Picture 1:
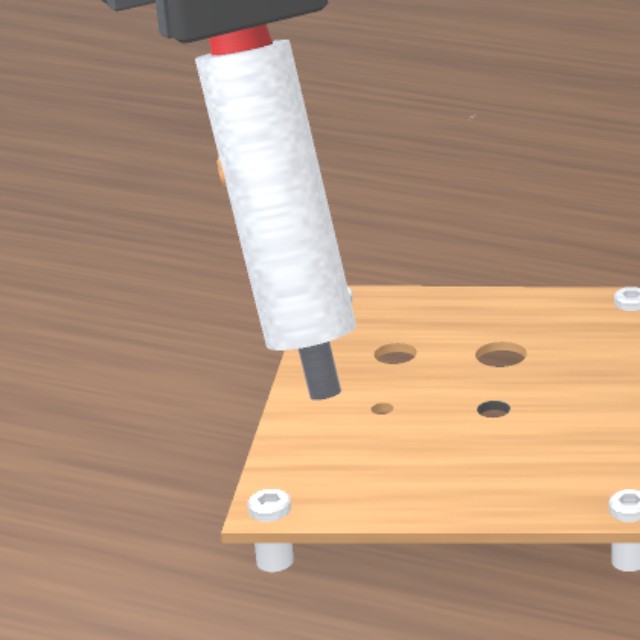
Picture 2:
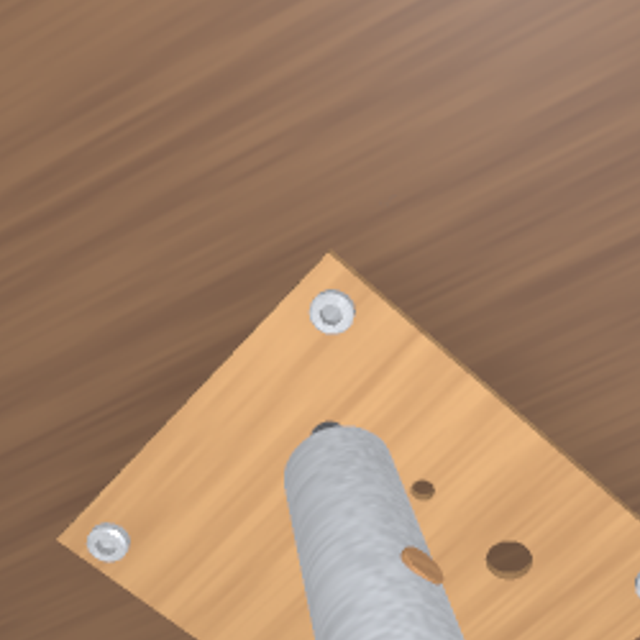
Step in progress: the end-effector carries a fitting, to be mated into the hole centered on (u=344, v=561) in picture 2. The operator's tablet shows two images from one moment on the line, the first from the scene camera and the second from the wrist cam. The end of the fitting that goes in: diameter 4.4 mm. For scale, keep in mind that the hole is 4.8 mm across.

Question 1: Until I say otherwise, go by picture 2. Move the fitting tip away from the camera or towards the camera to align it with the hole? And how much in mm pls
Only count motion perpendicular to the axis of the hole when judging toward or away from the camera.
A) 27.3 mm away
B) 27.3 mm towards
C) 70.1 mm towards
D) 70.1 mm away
A

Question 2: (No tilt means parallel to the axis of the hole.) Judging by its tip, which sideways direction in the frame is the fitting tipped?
Left

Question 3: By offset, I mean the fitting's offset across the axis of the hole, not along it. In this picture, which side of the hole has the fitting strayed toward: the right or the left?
It has strayed toward the left.
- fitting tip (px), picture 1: (325, 394)
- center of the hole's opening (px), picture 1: (493, 409)
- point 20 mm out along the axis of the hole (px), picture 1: (489, 291)
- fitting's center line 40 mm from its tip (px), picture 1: (257, 111)
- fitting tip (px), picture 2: (327, 436)
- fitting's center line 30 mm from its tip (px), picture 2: (375, 595)
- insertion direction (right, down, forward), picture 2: [0.02, -0.37, 0.93]
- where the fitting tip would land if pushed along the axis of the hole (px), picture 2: (344, 386)
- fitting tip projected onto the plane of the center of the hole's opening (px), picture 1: (332, 476)

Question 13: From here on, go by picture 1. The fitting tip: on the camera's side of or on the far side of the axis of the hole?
camera's side

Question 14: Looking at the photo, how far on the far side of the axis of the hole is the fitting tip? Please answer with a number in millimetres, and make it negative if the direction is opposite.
-15.2
